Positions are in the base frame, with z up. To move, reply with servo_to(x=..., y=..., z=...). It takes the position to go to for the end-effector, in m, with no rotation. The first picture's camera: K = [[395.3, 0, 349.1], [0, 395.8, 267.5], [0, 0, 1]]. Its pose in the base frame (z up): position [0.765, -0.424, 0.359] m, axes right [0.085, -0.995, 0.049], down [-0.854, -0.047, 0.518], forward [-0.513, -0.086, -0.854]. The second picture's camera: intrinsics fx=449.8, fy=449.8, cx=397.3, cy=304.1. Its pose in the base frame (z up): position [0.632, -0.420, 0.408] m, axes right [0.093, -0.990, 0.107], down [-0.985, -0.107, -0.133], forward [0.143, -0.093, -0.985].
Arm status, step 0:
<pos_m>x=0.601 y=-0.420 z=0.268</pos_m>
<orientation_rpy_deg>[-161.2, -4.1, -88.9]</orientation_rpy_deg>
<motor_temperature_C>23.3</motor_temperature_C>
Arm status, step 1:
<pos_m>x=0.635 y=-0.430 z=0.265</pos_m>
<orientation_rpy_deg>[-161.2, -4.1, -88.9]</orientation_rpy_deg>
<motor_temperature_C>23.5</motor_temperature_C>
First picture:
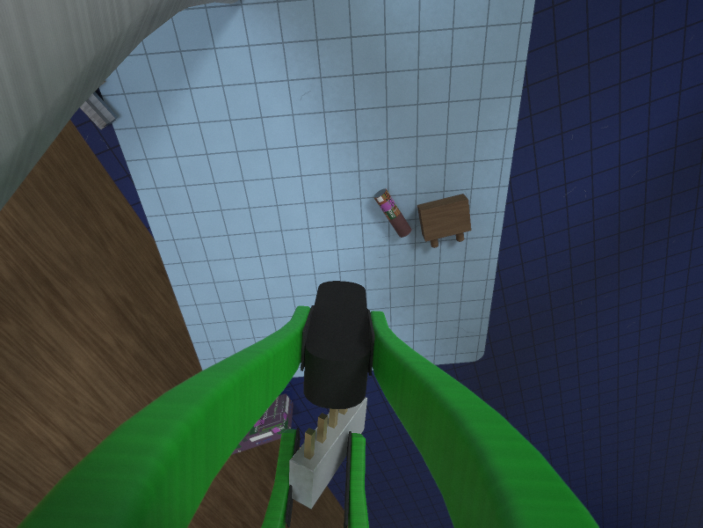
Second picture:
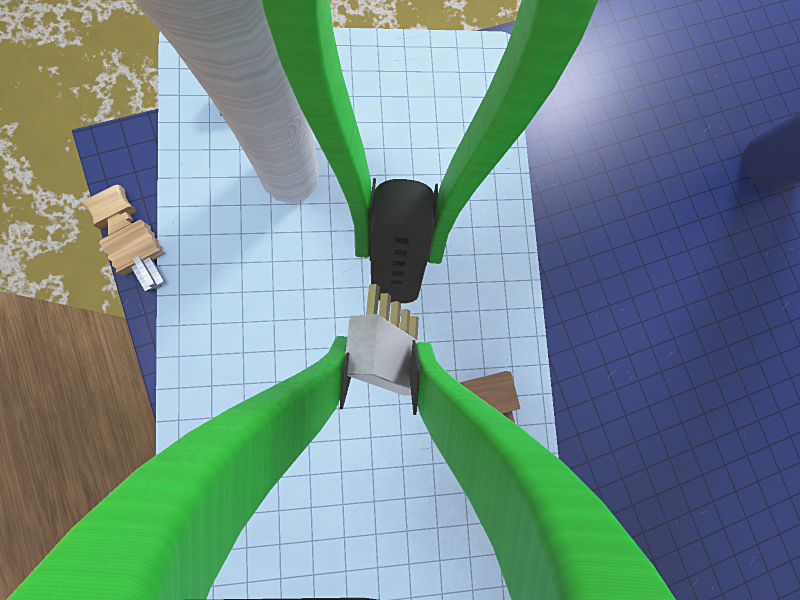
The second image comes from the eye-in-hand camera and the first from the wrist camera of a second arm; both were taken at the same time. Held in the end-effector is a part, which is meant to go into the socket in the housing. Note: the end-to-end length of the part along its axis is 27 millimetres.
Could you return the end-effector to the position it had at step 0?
servo_to(x=0.601, y=-0.420, z=0.268)
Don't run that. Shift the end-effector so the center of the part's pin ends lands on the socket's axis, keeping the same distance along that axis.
servo_to(x=0.635, y=-0.430, z=0.263)
